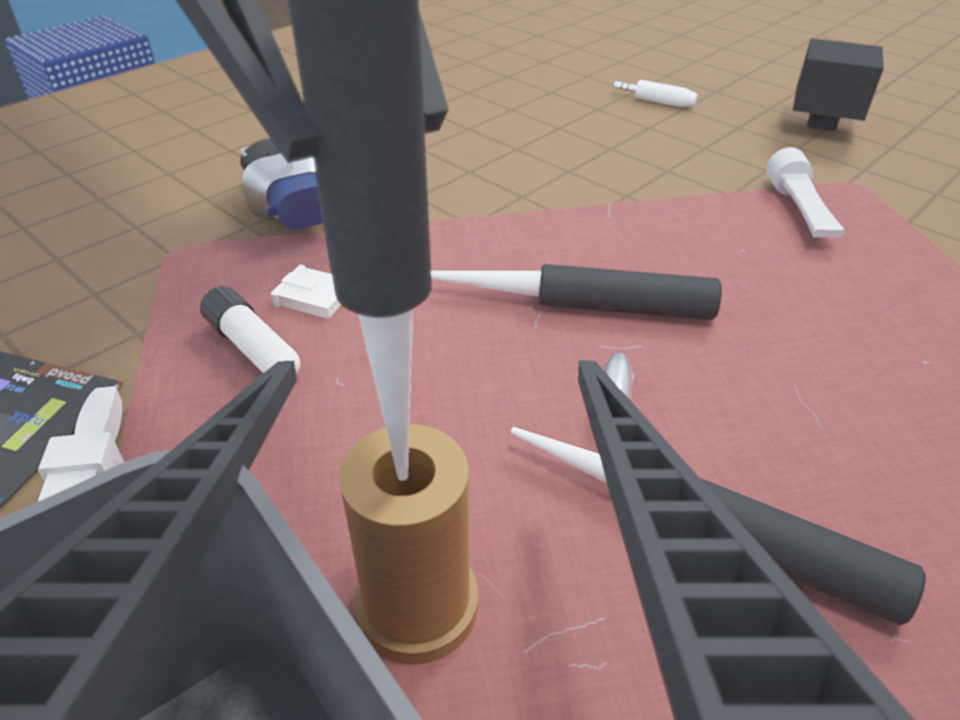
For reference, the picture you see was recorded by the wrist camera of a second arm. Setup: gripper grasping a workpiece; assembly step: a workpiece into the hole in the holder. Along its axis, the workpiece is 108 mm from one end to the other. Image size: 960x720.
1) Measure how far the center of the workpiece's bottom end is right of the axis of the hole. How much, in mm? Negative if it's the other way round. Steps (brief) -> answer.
Tip at [402, 476], hole at [404, 471]
Gap along the axis ≈ 1.7 mm
Pushed straight in, it lands at [403, 481]
Its miss has a component of 1.9 px left
Scale that way ≈ 5.08 px/mm
Offset = 1.9 / 5.08 = 0.4 mm
Answer: -0.4

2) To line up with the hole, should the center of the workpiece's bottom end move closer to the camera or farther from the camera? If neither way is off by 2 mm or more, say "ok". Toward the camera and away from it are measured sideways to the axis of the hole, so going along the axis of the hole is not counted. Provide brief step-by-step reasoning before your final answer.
Tip at [402, 476], hole at [404, 471]
Gap along the axis ≈ 1.7 mm
Pushed straight in, it lands at [403, 481]
Its miss has a component of 10.7 px closer to the camera
Scale that way ≈ 3.93 px/mm
Offset = 10.7 / 3.93 = 2.7 mm
Answer: Farther

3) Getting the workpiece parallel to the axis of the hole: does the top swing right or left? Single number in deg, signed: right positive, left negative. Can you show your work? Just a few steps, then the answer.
Tip at [402, 476]
50 mm back along its center line: [380, 263]
If it were straight, that would be at [380, 263]
The difference has a component of 0.0 px left
At about 6.7 px/mm, that's 0.0 / 6.7 = 0.0 mm
Its top leans asin(0.0 / 50) = 0° that way
Answer: 0
